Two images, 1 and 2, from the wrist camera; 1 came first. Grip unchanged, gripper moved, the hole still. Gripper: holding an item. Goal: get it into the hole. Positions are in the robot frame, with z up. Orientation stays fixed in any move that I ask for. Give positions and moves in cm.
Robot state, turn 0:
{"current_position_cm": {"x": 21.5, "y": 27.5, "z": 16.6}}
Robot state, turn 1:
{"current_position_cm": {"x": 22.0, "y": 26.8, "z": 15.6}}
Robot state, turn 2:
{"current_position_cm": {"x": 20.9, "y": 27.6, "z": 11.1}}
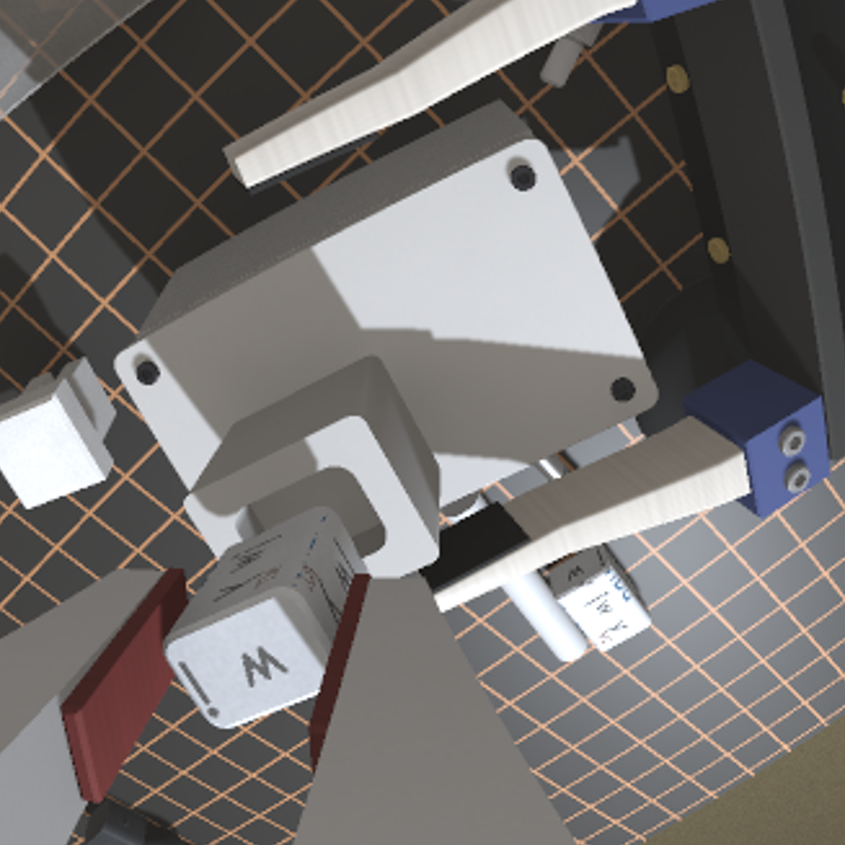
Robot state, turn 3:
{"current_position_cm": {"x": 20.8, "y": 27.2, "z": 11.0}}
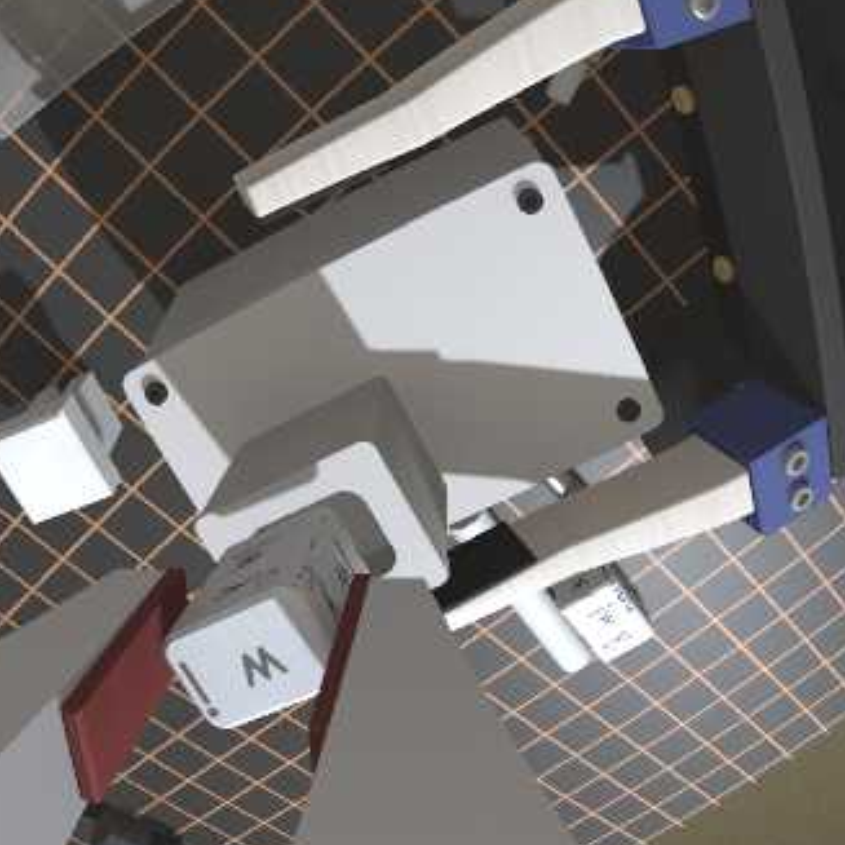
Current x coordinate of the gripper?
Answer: 20.8 cm
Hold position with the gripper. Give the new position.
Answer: {"x": 20.8, "y": 27.2, "z": 11.0}
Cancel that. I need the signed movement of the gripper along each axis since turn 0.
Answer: {"x": -0.7, "y": -0.3, "z": -5.6}
